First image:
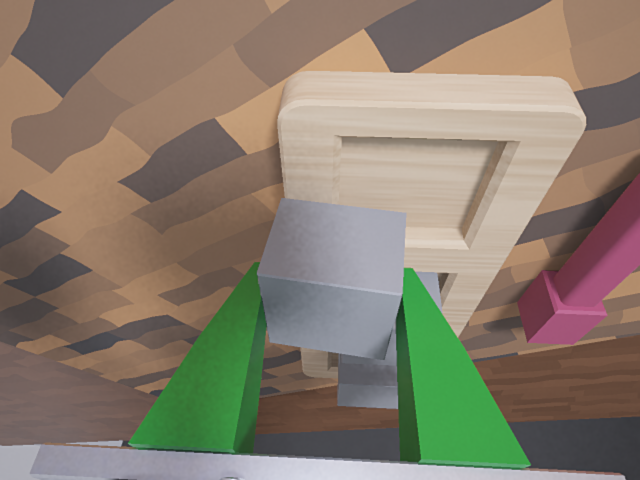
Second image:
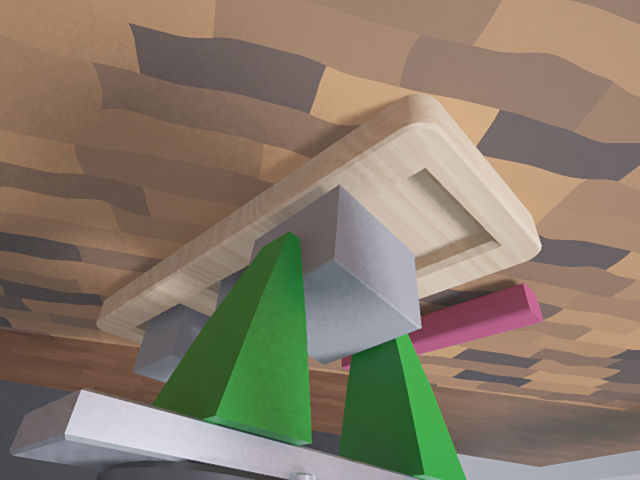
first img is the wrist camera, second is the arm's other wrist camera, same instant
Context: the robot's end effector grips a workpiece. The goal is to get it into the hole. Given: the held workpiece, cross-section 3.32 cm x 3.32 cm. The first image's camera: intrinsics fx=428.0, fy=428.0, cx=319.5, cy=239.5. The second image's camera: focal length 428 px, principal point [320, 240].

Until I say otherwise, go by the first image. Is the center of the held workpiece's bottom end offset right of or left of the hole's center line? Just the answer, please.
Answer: Left
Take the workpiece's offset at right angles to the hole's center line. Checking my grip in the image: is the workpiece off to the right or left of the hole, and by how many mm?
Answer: Left, 20.5 mm
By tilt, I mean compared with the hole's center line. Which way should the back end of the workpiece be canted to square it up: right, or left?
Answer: It should be canted right.
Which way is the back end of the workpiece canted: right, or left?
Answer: It's canted left.
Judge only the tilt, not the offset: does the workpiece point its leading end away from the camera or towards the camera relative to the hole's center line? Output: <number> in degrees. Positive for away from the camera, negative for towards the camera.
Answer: 4.9
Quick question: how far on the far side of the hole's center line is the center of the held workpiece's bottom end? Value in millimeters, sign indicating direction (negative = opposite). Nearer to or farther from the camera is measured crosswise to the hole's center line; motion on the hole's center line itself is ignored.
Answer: 9.1
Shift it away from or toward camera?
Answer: Toward
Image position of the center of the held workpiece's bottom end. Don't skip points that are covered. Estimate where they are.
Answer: [340, 244]
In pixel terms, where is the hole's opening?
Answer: [411, 200]
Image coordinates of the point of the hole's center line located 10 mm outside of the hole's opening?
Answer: [414, 228]
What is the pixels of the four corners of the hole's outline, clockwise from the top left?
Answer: [341, 142], [509, 147], [464, 245], [337, 241]
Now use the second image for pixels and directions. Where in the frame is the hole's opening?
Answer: [402, 240]
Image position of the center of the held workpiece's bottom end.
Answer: [334, 246]
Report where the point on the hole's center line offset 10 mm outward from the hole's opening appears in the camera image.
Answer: [404, 266]
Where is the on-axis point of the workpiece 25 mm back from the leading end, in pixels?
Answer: [328, 316]
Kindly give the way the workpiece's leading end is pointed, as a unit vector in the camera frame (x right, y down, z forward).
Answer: [0.08, -0.71, 0.70]
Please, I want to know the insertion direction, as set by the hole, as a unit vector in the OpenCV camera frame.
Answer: [0.05, -0.80, 0.60]
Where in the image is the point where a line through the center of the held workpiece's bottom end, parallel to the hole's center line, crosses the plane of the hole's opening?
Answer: [334, 225]
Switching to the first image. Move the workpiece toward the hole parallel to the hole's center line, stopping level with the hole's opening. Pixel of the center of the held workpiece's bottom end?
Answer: [341, 223]
